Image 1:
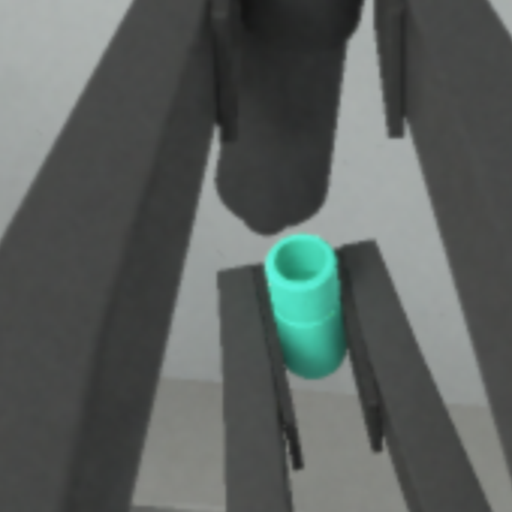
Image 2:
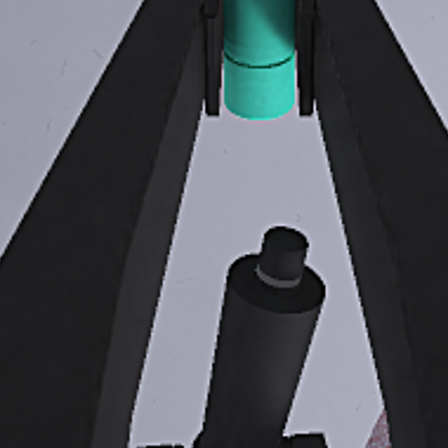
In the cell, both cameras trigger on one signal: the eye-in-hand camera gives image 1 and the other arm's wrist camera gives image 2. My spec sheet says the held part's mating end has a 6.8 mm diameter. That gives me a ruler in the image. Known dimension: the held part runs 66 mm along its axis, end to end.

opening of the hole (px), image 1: [300, 260]
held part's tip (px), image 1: [266, 216]
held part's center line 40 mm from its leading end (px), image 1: [299, 10]
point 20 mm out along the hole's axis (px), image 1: [286, 171]
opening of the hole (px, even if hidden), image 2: [259, 103]
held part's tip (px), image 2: [286, 238]
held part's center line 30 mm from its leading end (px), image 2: [248, 402]
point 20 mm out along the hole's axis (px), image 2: [259, 216]
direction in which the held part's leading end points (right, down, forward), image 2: [0.19, -0.93, -0.32]
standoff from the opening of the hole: 19.3 mm
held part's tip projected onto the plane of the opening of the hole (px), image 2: [288, 126]
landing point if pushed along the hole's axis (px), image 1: [280, 301]
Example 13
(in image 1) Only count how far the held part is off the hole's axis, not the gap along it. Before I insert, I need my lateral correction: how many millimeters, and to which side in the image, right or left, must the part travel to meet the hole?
3.7 mm, right
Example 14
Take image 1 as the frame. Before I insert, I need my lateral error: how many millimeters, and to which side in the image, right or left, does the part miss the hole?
3.7 mm, left
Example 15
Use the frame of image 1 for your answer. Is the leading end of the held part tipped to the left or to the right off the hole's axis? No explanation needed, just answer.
left
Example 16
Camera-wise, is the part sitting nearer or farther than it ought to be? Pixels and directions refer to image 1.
nearer
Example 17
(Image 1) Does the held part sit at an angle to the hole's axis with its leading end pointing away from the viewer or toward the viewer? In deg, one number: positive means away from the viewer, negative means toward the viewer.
4
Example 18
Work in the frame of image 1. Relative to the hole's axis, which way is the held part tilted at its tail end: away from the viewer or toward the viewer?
toward
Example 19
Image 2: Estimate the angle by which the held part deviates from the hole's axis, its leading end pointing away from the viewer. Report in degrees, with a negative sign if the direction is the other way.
5
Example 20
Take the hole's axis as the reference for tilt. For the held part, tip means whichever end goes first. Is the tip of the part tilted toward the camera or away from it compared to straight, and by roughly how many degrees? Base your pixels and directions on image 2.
Away from the camera, 5°
